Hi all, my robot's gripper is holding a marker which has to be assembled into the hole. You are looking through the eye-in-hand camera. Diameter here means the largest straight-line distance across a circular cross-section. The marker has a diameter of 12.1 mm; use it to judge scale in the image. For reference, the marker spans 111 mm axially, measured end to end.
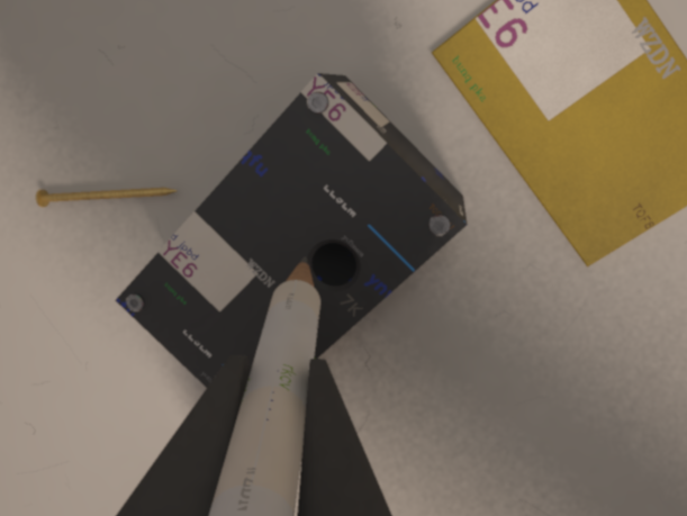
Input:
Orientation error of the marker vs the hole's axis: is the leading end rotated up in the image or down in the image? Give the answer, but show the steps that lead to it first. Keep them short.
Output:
Leading end at (305, 258)
50 mm back along its center line: (286, 351)
If it were straight, that would be at (250, 325)
The difference has a component of 25.2 px down in the image
At about 4.34 px/mm, that's 25.2 / 4.34 = 5.8 mm
Its rear end leans asin(5.8 / 50) = 7° that way, so its leading end points up in the image
Final answer: Up
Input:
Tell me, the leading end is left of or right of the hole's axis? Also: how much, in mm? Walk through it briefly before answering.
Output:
Leading end at (305, 258), hole at (333, 266)
Gap along the axis ≈ 1.8 mm
Pushed straight in, it lands at (306, 257)
Its miss has a component of 26.7 px left
Scale that way ≈ 3.33 px/mm
Offset = 26.7 / 3.33 = 8.0 mm
Final answer: 8.0 mm left
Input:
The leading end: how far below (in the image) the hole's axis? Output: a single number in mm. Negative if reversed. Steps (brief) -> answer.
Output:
Leading end at (305, 258), hole at (333, 266)
Gap along the axis ≈ 1.8 mm
Pushed straight in, it lands at (306, 257)
Its miss has a component of 7.3 px up in the image
Scale that way ≈ 3.25 px/mm
Offset = 7.3 / 3.25 = 2.2 mm
Final answer: -2.2
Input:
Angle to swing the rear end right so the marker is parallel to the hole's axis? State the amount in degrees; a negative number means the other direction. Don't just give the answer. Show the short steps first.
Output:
Leading end at (305, 258)
50 mm back along its center line: (286, 351)
If it were straight, that would be at (250, 325)
The difference has a component of 33.2 px right
At about 4.55 px/mm, that's 33.2 / 4.55 = 7.3 mm
Its rear end leans asin(7.3 / 50) = 8° that way, so its leading end points left
Final answer: -8
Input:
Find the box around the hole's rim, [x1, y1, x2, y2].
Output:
[310, 243, 355, 287]
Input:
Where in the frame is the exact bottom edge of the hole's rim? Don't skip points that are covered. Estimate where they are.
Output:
(333, 287)
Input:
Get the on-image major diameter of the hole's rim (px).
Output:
46
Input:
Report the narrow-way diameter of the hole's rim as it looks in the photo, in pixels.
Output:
43
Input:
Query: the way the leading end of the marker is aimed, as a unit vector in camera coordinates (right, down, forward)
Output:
[0.04, -0.38, 0.93]
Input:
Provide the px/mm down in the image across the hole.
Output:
3.2
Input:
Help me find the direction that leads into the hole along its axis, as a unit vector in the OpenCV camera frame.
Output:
[0.18, -0.26, 0.95]
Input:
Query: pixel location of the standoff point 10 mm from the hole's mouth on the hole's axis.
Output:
(326, 276)
